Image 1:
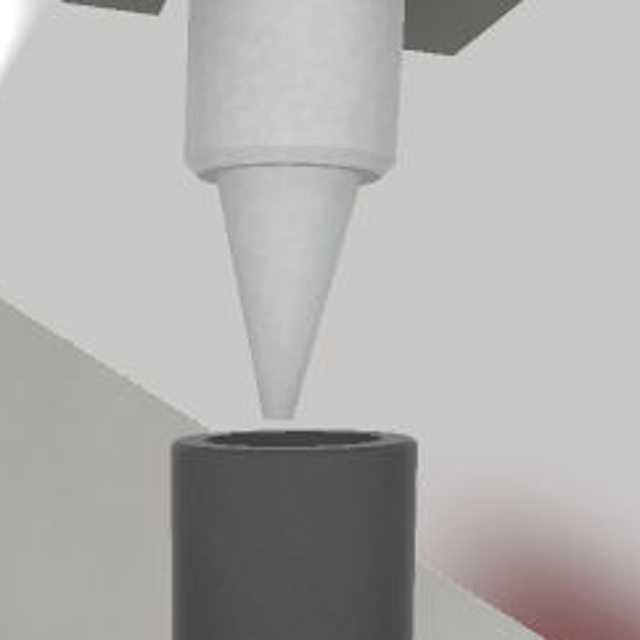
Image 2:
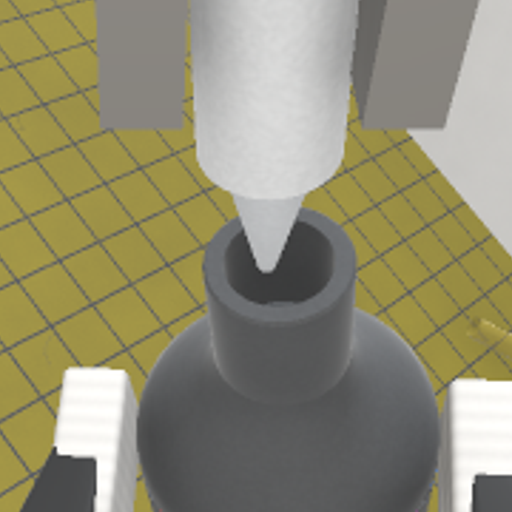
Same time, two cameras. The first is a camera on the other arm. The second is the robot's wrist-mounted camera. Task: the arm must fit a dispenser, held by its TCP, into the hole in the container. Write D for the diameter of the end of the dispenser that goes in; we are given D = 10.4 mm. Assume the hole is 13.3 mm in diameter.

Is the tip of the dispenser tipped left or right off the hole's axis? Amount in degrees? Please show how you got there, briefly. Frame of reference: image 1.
Tip at [277, 419]
20 mm back along its center line: [290, 138]
If it were straight, that would be at [279, 135]
The difference has a component of 10.9 px right
At about 14.15 px/mm, that's 10.9 / 14.15 = 0.8 mm
Its rear end leans asin(0.8 / 20) = 2° that way, so its tip points left
=> left, 2 degrees

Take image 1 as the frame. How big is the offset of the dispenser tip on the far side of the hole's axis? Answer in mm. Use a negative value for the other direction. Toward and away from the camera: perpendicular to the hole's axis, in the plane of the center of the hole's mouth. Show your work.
Image 1: tip at [277, 419], hole at [292, 438]
Image 2: tip at [266, 265], hole at [278, 261]
Let g be the gap along the axis, d the offset away from image 1's camera, and s the offset to the right in image 1
s ≈ -1.1 mm
In image 1 it looks 1.4 mm out along the axis: 1.0 g + 0.08 d = 1.4
In image 2 it looks -0.4 mm out along the axis: 0.62 g + 0.77 d - 0.15 s = -0.4
Solving: g = 1.6 mm, d = -2.0 mm
=> -2.0

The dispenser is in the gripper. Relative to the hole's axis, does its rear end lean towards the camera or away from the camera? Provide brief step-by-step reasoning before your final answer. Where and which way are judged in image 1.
Tip at [277, 419]
20 mm back along its center line: [290, 138]
If it were straight, that would be at [279, 135]
The difference has a component of 2.0 px away from the camera
At about 1.44 px/mm, that's 2.0 / 1.44 = 1.4 mm
Its rear end leans asin(1.4 / 20) = 4° that way, so its tip points towards the camera
=> away
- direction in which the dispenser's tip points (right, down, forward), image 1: [-0.03, 0.99, 0.14]
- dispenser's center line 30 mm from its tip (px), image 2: [271, 53]
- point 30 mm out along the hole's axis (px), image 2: [271, 66]
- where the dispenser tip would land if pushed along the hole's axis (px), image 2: [267, 273]
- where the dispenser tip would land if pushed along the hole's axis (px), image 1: [277, 441]

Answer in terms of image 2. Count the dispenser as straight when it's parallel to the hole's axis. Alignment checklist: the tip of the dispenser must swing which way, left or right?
right

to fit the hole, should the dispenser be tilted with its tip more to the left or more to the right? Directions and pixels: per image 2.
right

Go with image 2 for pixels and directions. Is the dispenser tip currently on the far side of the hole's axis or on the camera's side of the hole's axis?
camera's side

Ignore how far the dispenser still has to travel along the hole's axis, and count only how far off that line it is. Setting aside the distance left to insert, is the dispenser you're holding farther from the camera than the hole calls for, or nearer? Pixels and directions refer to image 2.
Nearer

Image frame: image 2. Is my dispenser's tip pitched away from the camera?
No.

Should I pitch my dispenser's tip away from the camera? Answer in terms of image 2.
Yes.
